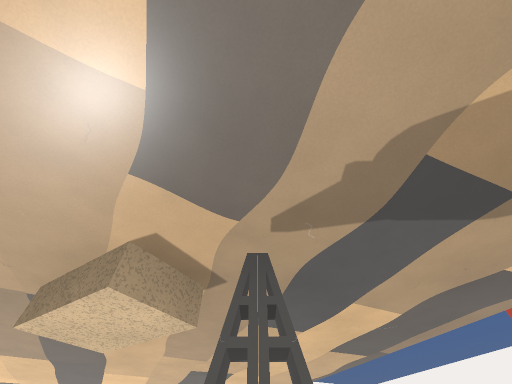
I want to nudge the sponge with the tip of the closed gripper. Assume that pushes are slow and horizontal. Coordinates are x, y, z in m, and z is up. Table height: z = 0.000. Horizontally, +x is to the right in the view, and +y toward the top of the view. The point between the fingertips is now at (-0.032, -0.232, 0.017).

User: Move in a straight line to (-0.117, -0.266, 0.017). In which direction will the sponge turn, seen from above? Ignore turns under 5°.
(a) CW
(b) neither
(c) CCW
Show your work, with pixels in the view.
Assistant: The push goes from (257, 259) to (109, 292).
In the view, it goes mostly left.
The center of mass is at (114, 305). Projected to the push's height, it's at (111, 312).
The push's line passes above the center of mass.
Pushing left, above the center of mass, turns it counterclockwise.
Answer: c

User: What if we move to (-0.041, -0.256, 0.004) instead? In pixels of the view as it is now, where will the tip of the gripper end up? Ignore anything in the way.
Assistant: (241, 262)

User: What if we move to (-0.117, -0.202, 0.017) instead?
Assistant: (45, 217)

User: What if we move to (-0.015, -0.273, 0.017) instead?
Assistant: (286, 297)
